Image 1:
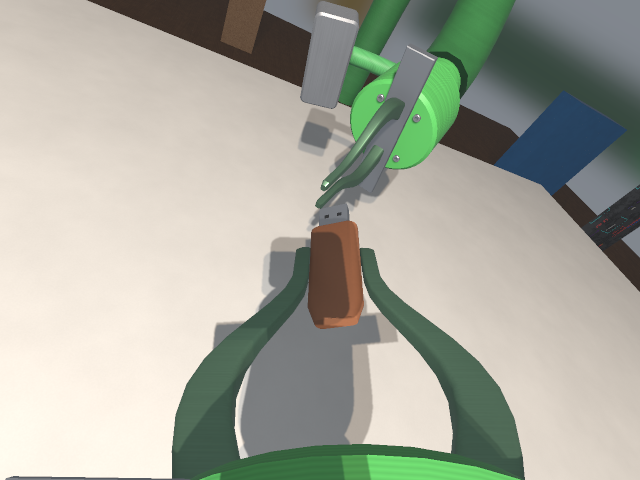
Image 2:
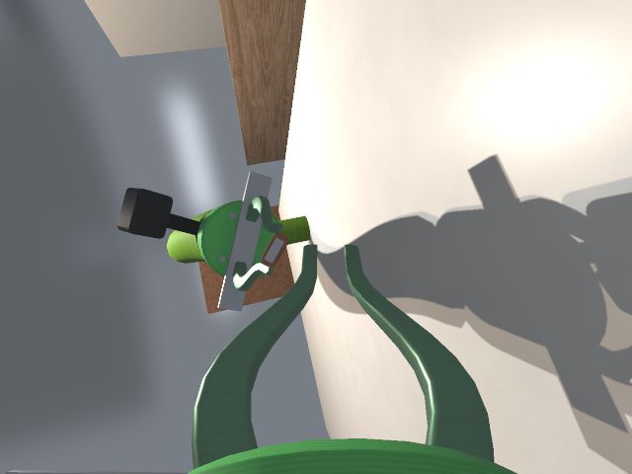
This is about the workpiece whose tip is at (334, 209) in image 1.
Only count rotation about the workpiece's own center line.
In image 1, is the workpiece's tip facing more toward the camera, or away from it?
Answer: away

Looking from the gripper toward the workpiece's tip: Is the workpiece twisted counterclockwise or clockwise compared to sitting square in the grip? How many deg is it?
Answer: 17 degrees counterclockwise

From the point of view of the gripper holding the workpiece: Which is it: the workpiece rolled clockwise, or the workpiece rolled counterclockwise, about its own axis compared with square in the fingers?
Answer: counterclockwise
